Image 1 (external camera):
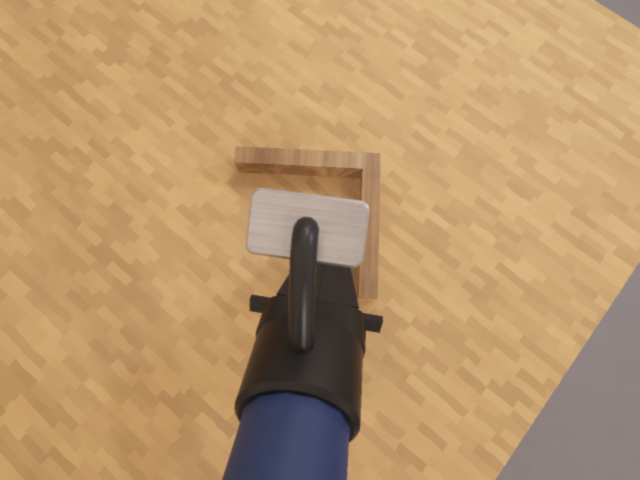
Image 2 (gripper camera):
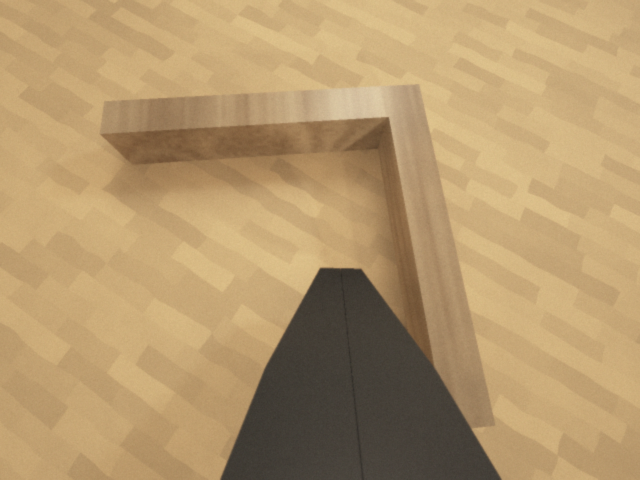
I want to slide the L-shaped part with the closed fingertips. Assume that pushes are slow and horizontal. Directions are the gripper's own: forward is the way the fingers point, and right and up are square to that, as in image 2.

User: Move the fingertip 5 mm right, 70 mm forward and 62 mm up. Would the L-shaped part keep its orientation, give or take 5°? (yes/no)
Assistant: yes
